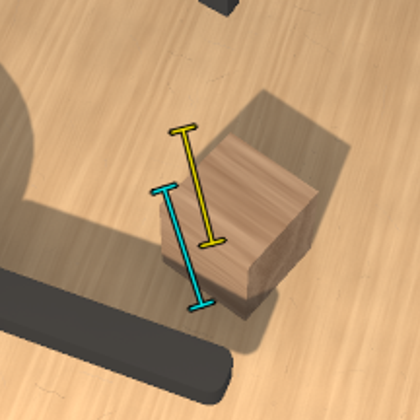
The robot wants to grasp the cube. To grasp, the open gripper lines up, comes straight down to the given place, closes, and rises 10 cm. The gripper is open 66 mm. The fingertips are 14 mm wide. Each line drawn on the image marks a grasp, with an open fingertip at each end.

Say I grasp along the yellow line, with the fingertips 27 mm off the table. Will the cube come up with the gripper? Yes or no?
No
